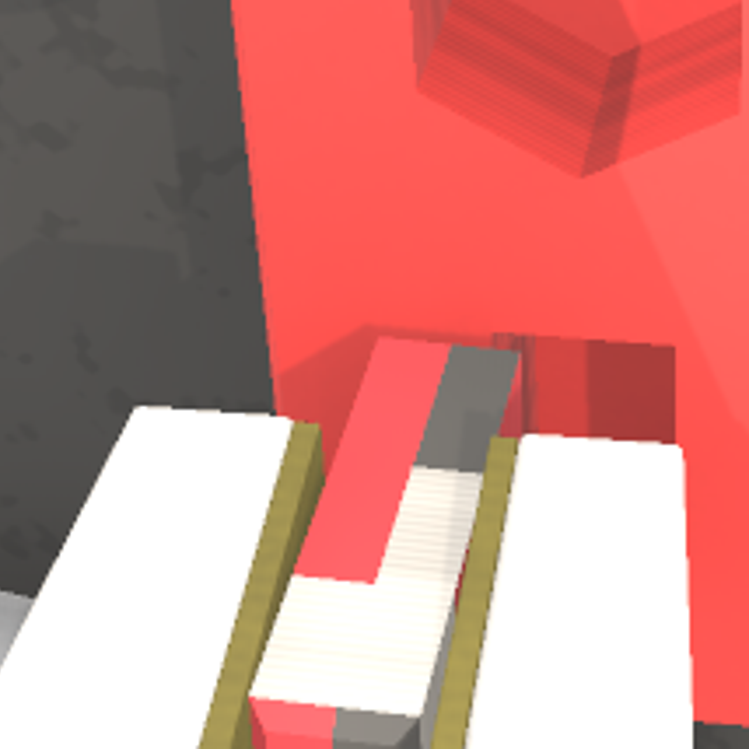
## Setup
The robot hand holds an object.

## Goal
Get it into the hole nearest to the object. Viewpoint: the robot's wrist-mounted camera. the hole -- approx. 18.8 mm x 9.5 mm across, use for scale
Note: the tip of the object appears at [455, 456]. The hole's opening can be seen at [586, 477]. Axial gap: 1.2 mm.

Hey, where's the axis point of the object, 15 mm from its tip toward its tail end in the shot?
[389, 678]

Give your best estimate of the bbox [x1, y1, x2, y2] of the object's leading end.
[400, 341, 507, 565]

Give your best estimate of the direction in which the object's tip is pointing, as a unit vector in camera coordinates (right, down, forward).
[0.11, -0.48, 0.87]

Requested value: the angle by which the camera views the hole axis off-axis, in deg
44°

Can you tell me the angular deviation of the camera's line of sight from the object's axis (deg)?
44°

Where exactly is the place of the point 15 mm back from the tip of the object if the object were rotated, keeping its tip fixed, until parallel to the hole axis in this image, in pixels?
[389, 678]

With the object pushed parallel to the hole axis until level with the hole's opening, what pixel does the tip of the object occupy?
[460, 440]

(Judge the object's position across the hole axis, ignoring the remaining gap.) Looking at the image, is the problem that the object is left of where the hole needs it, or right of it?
It's left of it.

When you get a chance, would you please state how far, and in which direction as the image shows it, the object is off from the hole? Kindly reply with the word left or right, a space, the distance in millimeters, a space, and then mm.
left 7.0 mm

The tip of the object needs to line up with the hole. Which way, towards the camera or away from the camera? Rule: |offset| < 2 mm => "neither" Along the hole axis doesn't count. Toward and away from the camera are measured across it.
neither

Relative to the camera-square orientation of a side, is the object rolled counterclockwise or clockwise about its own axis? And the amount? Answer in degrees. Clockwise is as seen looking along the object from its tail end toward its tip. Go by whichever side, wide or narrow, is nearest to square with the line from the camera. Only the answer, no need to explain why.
Counterclockwise, 13°

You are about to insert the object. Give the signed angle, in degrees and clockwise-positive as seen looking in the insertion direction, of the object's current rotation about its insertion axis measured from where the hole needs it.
+2°

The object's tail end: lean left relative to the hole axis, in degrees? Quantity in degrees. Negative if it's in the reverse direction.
0
